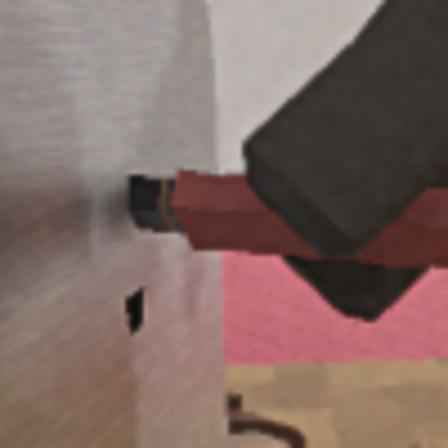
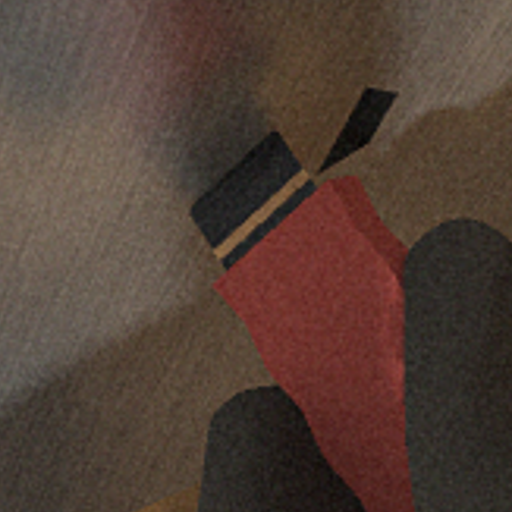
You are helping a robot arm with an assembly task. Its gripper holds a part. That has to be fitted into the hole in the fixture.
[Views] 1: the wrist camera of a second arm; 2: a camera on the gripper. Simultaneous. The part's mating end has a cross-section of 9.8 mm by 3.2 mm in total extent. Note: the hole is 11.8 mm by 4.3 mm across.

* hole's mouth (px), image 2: [361, 125]
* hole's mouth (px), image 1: [135, 312]
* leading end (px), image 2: [242, 168]
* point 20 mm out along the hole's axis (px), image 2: [505, 338]
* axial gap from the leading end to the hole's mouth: 0.3 mm
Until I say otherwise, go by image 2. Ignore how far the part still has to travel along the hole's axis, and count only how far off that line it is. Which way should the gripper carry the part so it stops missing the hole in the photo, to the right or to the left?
It should carry it to the right.
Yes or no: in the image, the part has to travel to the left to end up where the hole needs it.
No
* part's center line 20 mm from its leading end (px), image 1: [315, 220]
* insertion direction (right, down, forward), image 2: [-0.52, -0.73, 0.45]
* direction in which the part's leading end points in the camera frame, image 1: [-0.98, -0.08, 0.18]
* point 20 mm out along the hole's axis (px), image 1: [317, 309]
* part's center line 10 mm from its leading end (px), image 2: [317, 279]
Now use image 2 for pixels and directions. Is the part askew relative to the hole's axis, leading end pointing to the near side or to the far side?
near side
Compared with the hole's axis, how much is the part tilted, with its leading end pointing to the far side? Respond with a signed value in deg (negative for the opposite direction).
-7
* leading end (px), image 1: [134, 206]
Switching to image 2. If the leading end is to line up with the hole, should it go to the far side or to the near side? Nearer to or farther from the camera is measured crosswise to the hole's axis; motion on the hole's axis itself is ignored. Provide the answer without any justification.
far side
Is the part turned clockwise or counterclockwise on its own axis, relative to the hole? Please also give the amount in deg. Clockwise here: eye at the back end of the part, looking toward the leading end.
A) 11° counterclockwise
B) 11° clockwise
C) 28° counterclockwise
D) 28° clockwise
D
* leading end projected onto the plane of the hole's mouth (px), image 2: [239, 164]
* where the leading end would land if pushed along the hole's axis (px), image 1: [131, 206]
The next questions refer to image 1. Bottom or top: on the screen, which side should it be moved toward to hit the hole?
bottom
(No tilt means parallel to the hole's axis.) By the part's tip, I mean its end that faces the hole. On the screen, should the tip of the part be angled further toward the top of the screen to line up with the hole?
No
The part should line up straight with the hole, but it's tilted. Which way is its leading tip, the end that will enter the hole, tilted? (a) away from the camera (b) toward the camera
a
